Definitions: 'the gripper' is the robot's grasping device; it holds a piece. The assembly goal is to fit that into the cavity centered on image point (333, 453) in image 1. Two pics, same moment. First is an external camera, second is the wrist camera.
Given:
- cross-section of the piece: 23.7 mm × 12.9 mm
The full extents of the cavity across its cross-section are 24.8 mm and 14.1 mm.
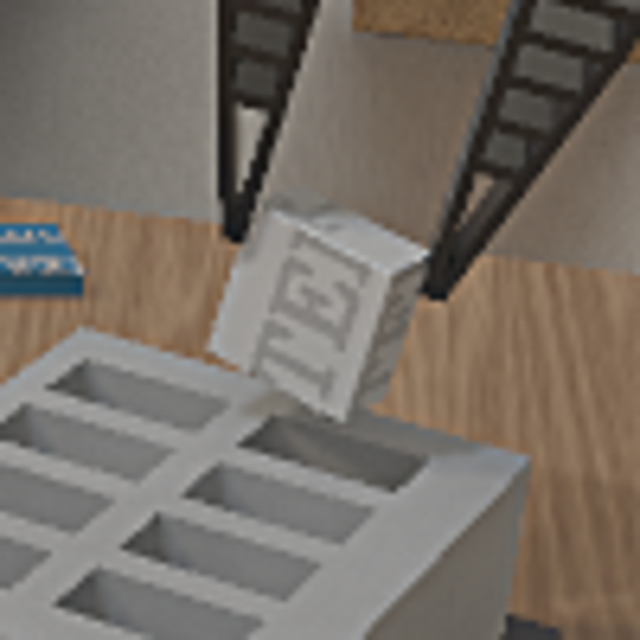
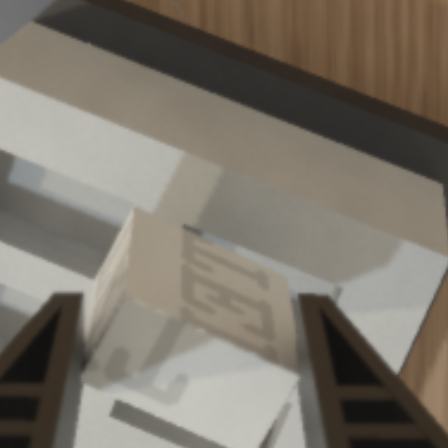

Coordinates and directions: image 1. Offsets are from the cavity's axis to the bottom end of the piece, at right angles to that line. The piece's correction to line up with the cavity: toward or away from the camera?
Toward
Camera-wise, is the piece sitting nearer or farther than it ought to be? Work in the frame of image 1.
farther
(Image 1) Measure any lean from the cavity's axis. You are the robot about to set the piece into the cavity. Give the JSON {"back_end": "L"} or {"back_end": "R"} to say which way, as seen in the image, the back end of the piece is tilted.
{"back_end": "R"}
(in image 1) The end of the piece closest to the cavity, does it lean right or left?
It leans left.
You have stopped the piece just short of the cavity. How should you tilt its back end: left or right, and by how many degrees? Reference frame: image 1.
Left, 9°
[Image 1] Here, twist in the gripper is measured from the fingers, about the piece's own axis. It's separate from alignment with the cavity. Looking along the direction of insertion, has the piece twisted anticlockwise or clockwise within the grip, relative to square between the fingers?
clockwise
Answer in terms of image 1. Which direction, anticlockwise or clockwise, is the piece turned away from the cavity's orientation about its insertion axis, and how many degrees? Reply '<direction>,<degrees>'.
clockwise,7
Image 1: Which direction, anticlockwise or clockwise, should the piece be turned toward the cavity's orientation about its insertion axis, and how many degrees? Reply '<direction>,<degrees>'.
anticlockwise,7
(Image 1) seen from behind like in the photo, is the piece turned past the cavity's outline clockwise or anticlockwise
clockwise
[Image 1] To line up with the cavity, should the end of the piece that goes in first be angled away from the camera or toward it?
toward
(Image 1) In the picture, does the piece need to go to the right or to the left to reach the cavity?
It needs to go to the right.
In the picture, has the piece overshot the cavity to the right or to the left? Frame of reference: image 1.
It has overshot to the left.
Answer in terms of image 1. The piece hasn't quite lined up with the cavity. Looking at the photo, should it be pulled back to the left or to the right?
It should be pulled back to the right.
